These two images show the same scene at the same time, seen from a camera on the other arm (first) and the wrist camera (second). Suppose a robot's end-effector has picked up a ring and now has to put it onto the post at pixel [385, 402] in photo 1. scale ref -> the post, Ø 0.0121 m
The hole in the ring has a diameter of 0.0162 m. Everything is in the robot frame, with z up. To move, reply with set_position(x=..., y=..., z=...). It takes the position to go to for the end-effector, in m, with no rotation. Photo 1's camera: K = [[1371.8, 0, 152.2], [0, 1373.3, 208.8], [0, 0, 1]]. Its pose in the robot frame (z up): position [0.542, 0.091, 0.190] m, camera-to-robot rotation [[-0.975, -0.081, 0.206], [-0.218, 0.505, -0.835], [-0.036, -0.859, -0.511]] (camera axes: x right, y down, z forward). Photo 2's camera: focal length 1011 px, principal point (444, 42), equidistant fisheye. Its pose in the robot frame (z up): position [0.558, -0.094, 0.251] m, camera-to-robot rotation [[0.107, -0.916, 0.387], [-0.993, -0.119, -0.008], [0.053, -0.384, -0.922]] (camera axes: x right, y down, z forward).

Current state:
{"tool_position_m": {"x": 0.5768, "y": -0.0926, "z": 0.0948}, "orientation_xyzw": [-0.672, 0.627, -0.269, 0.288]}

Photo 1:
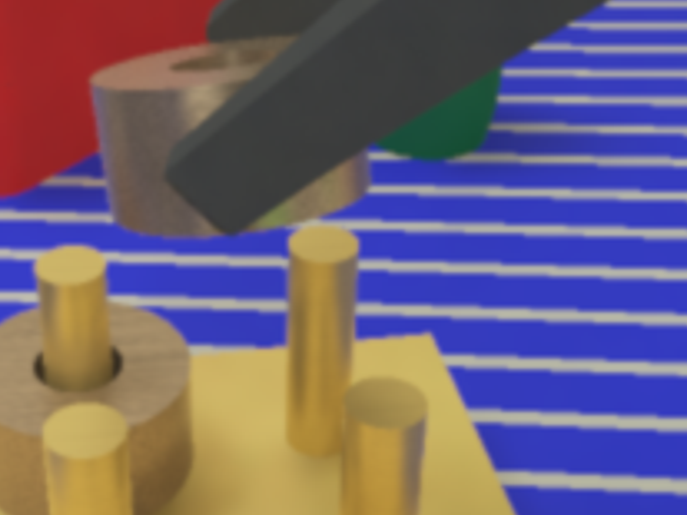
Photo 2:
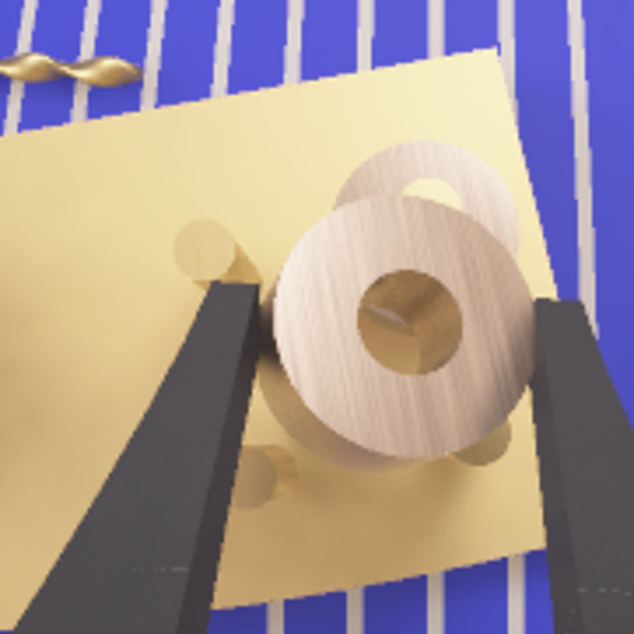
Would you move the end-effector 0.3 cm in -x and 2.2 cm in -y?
set_position(x=0.5738, y=-0.1146, z=0.0948)
